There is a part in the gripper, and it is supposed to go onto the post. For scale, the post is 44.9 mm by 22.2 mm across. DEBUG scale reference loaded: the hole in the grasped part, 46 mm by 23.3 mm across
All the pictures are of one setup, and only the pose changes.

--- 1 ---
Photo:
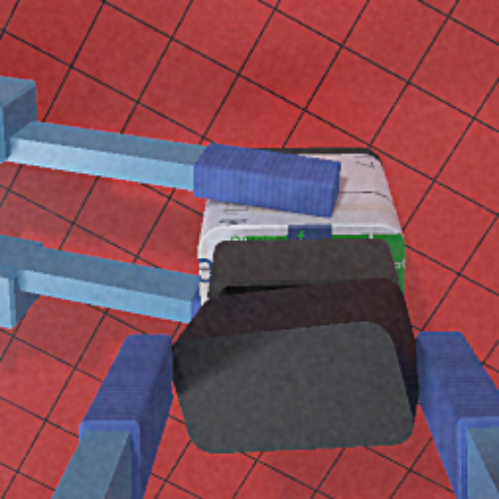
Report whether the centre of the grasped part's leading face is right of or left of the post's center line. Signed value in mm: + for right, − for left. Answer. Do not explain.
0.3
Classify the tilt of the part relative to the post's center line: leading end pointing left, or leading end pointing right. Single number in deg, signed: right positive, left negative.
15
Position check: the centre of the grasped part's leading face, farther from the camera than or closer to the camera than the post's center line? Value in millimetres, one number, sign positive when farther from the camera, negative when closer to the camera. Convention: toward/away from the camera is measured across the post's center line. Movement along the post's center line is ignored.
-0.3
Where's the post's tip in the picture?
(304, 320)

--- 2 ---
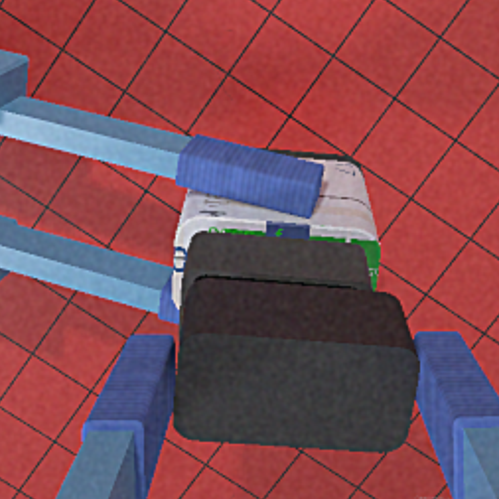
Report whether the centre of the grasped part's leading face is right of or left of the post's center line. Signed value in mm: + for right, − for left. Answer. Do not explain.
3.7
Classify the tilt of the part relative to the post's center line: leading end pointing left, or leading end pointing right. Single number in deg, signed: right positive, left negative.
-2
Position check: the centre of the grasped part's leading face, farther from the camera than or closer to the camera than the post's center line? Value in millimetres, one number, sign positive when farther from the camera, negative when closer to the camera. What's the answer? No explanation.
-0.9
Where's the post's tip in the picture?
(274, 316)

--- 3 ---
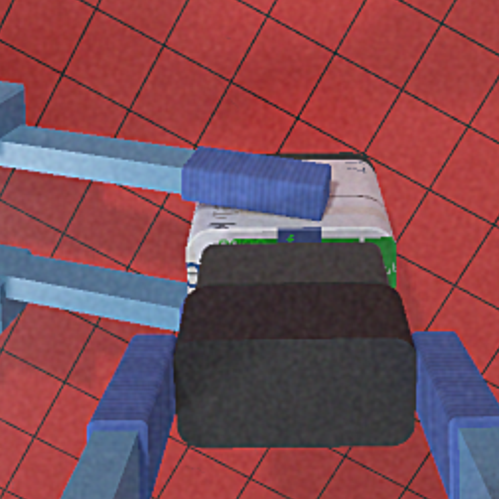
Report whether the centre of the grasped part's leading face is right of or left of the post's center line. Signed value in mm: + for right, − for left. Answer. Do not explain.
0.0
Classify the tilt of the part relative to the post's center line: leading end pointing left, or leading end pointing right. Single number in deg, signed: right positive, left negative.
0
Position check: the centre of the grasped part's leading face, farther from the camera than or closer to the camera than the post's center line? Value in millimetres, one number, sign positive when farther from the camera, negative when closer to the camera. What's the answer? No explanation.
0.0
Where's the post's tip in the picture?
(293, 324)

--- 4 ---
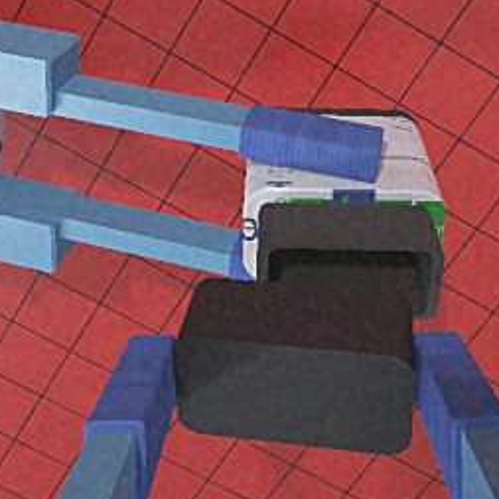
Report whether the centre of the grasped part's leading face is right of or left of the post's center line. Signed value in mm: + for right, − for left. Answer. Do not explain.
-12.0
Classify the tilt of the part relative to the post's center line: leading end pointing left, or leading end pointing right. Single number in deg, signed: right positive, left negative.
8
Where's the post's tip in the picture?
(348, 282)

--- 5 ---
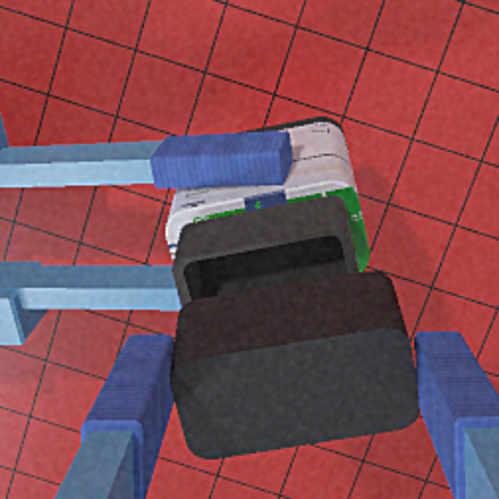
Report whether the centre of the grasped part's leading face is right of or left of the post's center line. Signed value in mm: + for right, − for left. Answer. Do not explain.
5.3
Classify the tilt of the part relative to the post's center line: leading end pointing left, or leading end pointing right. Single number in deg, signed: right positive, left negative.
-1
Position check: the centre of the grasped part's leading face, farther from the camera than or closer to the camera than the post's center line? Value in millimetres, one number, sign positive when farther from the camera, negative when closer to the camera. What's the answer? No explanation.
1.3
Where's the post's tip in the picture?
(268, 282)

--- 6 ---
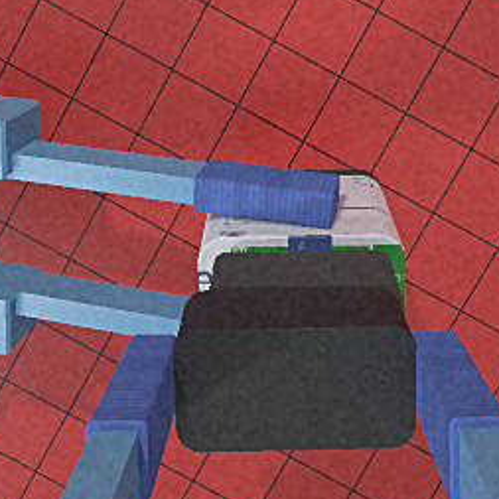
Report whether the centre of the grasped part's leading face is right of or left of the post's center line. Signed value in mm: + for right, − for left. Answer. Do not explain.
-3.1
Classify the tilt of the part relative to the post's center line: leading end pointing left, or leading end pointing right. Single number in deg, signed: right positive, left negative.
-1
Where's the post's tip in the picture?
(305, 329)

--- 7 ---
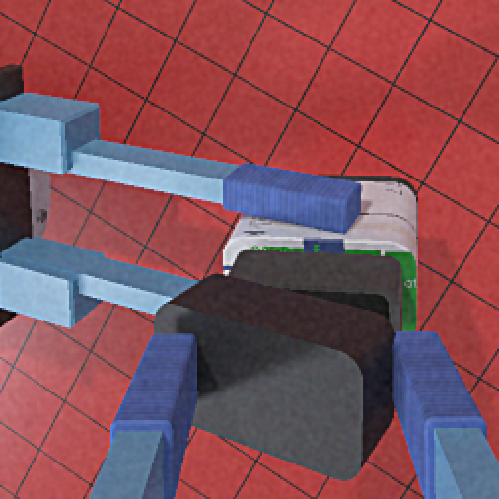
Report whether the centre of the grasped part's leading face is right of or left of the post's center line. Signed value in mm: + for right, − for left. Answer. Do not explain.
-2.5
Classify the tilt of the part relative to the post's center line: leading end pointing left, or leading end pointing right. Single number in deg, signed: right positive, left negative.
19
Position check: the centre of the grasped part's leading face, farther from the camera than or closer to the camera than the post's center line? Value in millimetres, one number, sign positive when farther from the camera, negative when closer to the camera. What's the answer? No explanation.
-6.0
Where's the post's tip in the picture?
(309, 326)

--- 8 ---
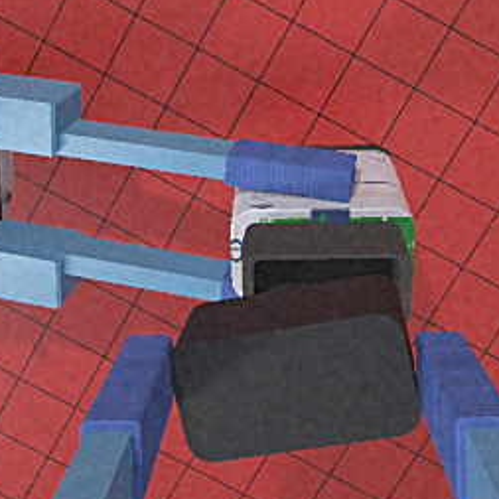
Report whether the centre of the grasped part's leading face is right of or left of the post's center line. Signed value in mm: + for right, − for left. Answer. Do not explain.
-7.6
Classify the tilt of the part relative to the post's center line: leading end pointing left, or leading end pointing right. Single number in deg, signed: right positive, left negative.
5
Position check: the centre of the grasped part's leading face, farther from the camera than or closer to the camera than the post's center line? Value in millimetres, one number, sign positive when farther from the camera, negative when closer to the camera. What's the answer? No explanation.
-7.2
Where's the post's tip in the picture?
(326, 291)
